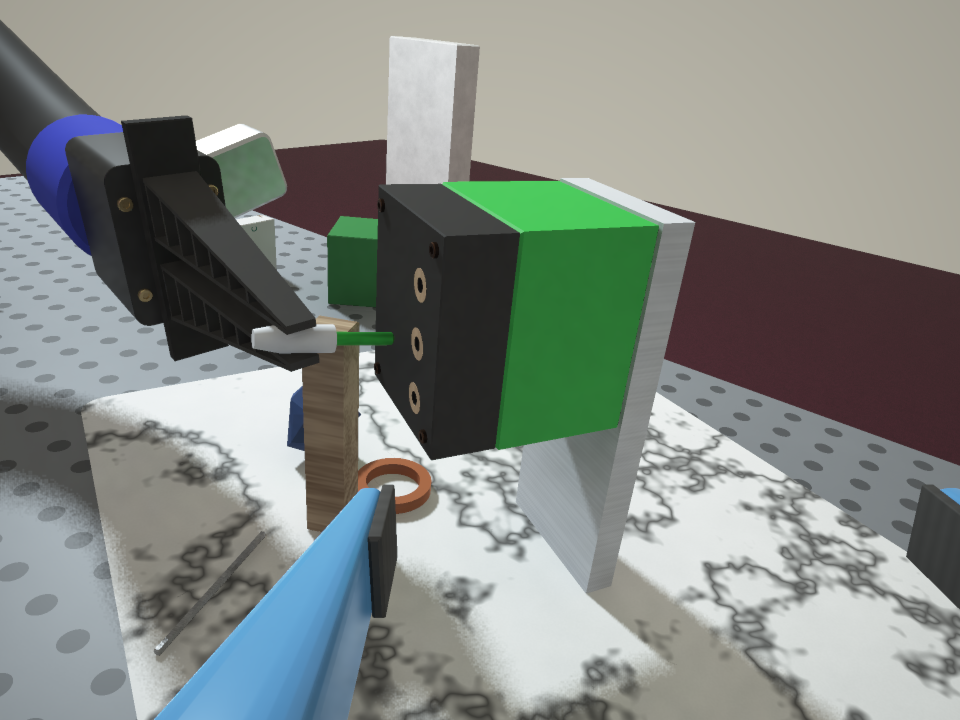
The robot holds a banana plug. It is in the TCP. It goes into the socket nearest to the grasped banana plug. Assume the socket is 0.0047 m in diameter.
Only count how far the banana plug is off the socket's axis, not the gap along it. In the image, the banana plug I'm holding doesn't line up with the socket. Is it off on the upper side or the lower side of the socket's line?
upper
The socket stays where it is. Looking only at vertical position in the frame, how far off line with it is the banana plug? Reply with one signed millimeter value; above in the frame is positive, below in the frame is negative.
+2.4 mm
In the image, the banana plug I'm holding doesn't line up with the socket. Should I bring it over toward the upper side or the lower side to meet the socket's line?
lower
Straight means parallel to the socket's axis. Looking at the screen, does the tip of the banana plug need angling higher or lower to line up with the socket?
Higher
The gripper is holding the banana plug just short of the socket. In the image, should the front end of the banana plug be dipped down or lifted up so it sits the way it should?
up
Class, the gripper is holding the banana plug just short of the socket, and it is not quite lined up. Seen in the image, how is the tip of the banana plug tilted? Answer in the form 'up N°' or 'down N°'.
down 6°
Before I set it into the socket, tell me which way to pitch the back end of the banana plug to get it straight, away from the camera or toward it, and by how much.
Away from the camera by 3°
